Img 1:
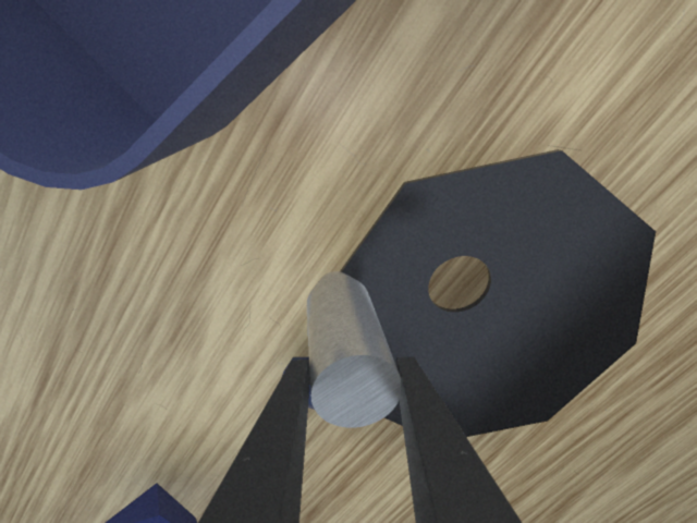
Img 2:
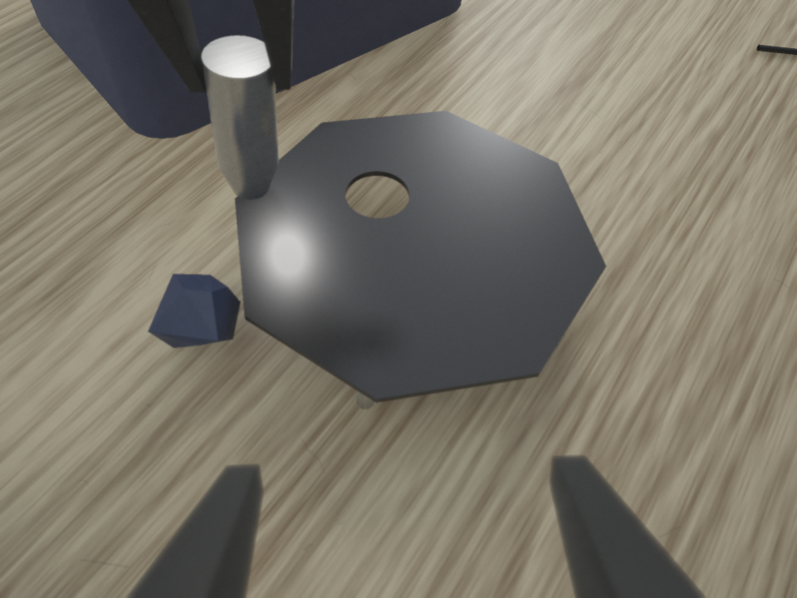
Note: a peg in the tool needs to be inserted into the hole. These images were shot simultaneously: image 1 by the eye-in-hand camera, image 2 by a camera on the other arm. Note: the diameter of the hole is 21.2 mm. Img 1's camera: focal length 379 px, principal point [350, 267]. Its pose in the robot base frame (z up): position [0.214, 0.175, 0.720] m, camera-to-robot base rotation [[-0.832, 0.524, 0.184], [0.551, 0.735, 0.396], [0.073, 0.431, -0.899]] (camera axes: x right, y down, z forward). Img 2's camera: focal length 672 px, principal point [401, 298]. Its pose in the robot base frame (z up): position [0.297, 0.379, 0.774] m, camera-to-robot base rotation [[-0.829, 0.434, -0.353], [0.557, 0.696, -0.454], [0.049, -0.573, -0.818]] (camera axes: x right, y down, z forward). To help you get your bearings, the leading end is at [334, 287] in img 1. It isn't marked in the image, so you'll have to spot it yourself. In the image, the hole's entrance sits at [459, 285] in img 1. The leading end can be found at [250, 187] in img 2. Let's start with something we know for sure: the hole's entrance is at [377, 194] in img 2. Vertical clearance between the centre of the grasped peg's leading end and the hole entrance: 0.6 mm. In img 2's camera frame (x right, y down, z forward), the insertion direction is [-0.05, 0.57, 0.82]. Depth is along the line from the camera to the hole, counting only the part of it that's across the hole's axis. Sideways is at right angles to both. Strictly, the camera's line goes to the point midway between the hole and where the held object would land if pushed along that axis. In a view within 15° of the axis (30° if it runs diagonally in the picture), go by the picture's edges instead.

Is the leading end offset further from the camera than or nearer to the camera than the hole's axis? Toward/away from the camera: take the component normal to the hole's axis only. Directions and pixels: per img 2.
Further
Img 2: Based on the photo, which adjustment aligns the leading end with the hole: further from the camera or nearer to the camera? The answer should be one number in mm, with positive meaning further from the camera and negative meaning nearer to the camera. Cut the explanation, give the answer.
-6.1
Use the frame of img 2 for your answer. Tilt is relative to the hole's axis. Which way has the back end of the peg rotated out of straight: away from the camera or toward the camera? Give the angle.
Away from the camera, 1.5°
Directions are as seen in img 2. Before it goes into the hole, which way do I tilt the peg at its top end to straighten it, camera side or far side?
Camera side
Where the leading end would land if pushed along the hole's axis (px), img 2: [250, 188]
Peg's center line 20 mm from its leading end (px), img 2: [246, 139]
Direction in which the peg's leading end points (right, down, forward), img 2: [-0.11, 0.60, 0.79]
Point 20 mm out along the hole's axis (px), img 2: [378, 148]
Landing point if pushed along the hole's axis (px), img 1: [334, 287]
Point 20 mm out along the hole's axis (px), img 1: [483, 318]
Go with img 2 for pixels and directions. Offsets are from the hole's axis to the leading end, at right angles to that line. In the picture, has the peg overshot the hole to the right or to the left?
It has overshot to the left.
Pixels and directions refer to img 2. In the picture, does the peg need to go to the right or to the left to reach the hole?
It needs to go to the right.
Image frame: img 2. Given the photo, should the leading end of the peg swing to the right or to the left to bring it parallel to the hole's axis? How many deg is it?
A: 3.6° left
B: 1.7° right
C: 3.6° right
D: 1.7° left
C
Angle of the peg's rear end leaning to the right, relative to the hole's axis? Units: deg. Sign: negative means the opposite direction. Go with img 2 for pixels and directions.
+3.6
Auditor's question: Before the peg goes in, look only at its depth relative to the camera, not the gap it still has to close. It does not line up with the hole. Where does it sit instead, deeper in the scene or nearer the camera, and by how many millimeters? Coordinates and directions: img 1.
Nearer the camera, 16.2 mm
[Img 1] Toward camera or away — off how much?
16.2 mm toward the camera.
